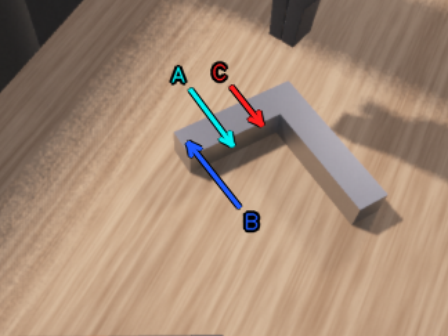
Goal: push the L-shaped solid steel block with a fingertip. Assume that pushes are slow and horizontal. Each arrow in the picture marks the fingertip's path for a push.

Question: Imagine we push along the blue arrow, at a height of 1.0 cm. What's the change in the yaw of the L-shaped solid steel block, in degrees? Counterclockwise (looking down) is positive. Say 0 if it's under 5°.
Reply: -20
